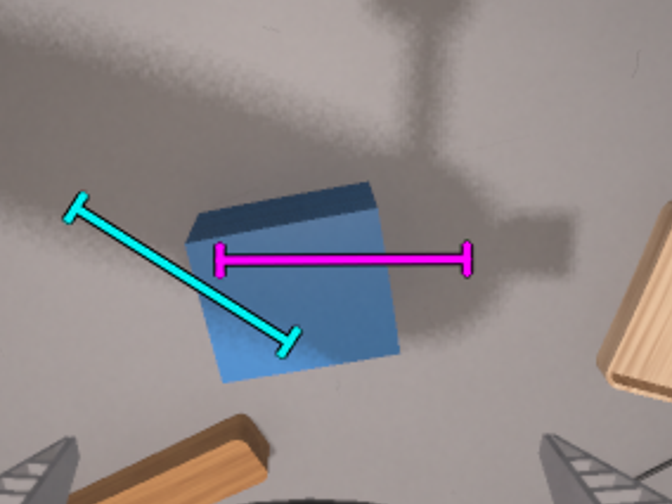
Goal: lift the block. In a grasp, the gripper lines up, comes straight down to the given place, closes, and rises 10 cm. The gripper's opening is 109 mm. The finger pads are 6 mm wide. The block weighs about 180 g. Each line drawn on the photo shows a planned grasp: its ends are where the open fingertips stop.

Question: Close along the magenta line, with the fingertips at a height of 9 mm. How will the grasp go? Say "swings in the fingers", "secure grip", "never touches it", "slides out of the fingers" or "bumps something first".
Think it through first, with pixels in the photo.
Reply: Open fingertips: [219, 260] and [467, 259]
Way in: a finger hits the block at [204, 295].
Answer: bumps something first
